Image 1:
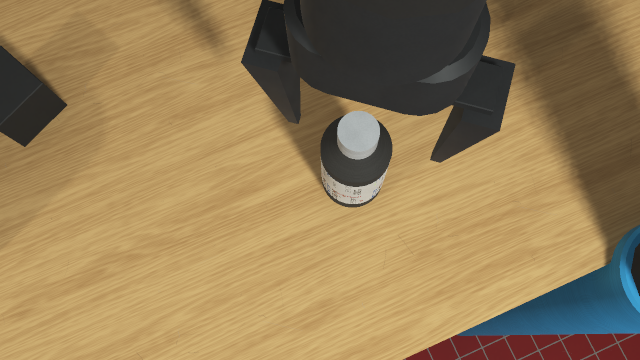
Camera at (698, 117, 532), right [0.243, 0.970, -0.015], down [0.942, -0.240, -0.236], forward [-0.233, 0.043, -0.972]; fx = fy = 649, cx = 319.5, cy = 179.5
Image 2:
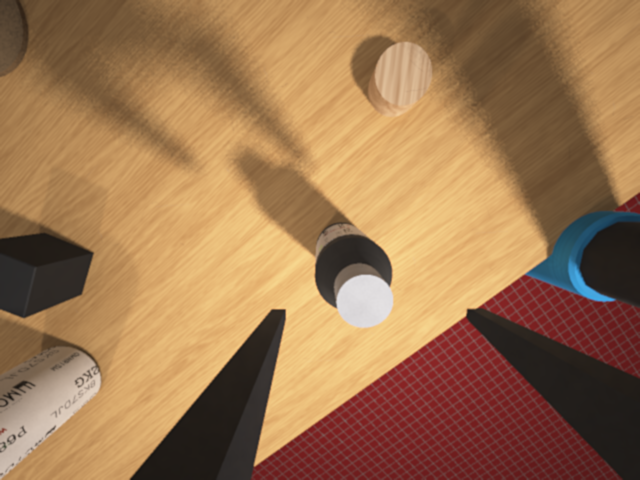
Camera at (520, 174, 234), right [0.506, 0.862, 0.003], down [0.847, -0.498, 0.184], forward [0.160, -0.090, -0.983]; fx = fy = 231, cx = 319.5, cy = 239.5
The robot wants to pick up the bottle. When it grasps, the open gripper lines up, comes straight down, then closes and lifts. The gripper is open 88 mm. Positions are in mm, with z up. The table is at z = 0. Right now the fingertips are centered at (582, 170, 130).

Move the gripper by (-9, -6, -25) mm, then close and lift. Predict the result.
It's held firmly, and lifts cleanly.

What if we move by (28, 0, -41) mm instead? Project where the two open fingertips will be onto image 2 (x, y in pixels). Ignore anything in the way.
(316, 315) and (445, 315)

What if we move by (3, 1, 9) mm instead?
(289, 326) and (484, 326)

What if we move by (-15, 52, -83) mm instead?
(344, 217) and (452, 216)

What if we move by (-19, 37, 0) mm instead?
(333, 242) and (524, 242)
